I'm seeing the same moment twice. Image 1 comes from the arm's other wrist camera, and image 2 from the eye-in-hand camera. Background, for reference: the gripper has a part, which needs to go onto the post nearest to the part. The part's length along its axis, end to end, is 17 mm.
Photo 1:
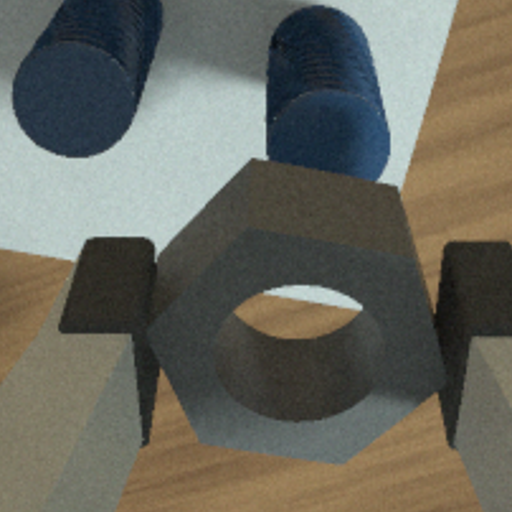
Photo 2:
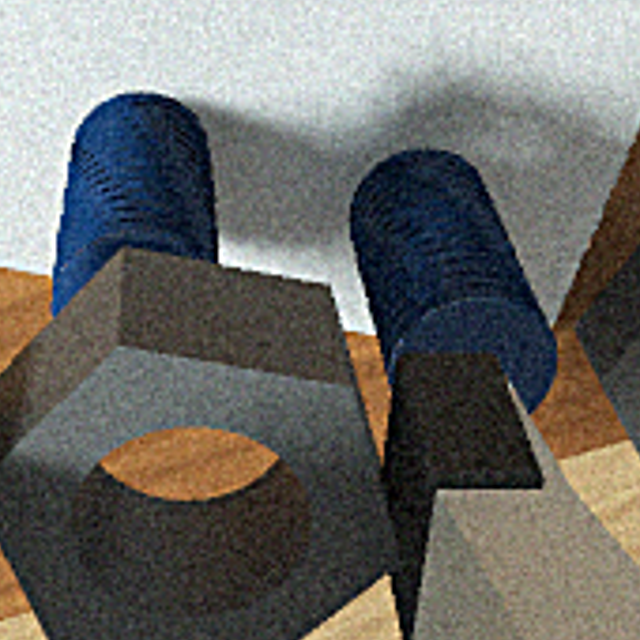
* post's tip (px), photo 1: x=329, y=149
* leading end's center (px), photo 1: x=297, y=277
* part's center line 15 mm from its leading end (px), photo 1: x=299, y=347
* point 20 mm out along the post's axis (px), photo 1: x=335, y=213
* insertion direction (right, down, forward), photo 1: [0.02, -0.59, 0.81]
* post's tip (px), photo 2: x=135, y=312
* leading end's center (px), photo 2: x=187, y=414
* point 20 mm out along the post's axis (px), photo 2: x=132, y=411
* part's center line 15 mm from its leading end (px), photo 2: x=190, y=512
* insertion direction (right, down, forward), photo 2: [0.02, -0.59, 0.81]
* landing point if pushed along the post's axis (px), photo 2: x=183, y=273
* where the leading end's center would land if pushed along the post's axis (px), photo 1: x=294, y=178
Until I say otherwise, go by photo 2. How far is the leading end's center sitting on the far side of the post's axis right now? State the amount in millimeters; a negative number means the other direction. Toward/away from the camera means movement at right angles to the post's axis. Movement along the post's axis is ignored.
-5
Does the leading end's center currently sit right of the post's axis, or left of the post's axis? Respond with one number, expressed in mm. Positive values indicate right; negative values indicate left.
5
